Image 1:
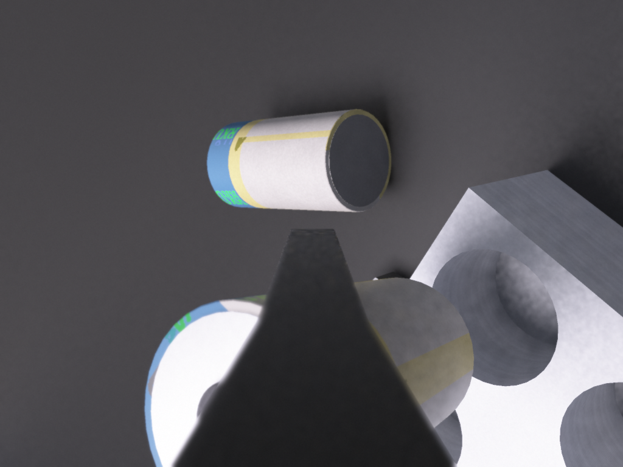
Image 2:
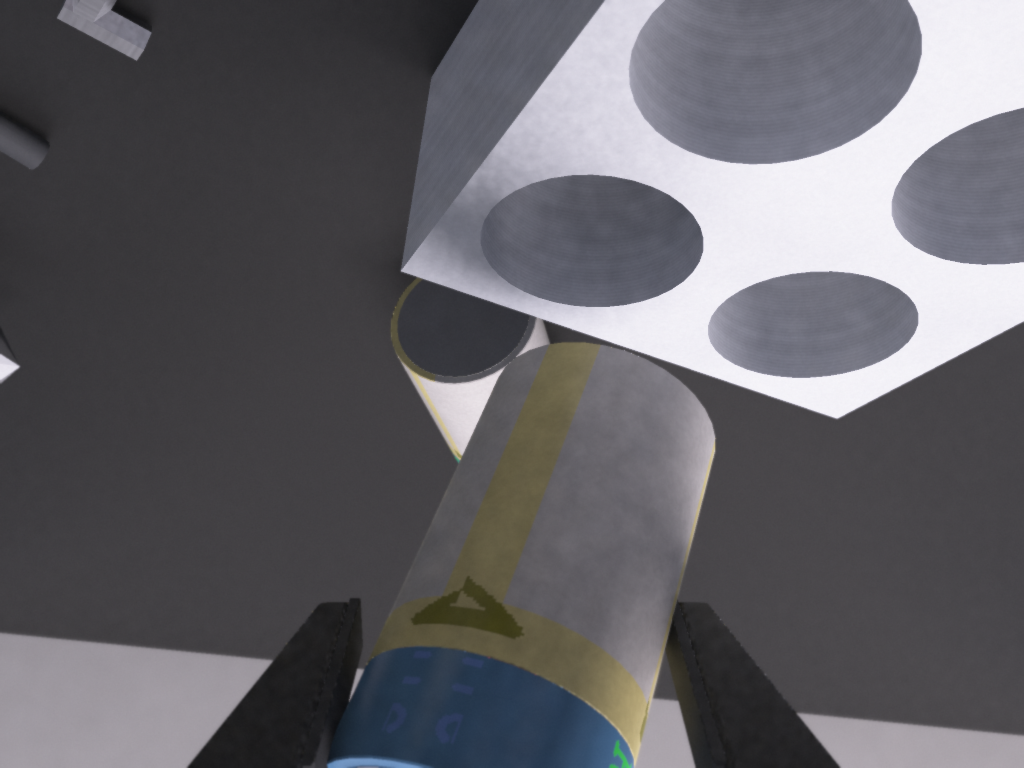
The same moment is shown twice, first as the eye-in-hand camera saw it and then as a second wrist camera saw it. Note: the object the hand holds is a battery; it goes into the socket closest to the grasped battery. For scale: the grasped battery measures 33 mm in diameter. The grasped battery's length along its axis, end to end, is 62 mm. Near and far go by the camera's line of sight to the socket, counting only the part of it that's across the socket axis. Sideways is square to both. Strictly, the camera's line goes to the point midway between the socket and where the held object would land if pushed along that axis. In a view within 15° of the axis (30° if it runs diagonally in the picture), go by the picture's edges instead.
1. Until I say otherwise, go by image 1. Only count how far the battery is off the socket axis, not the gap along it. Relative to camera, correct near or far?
Near
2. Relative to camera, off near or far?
Far
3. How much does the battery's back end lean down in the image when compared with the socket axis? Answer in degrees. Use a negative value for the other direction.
-1
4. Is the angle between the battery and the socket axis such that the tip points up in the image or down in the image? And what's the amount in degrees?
down, 1 degree
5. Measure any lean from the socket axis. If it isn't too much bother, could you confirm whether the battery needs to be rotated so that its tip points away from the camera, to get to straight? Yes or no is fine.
No
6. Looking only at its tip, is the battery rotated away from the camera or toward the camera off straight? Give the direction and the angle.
Away from the camera, 19°
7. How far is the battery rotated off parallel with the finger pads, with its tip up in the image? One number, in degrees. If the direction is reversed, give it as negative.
-18
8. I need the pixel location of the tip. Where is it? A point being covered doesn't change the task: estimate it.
[399, 353]
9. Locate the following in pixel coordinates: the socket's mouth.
[489, 317]
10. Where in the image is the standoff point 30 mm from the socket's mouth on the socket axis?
[415, 355]
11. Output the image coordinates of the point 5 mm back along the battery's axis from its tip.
[390, 356]
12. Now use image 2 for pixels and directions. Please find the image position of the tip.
[602, 424]
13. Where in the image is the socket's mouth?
[590, 247]
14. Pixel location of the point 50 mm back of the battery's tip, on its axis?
[489, 742]
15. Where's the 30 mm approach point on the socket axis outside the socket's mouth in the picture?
[581, 424]
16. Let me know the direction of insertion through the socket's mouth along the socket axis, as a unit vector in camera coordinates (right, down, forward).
[0.08, -0.88, 0.47]
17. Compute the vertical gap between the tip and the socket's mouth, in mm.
26.4 mm
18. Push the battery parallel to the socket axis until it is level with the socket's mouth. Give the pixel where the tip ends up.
[608, 273]
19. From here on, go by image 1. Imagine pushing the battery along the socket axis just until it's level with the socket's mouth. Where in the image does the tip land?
[463, 321]
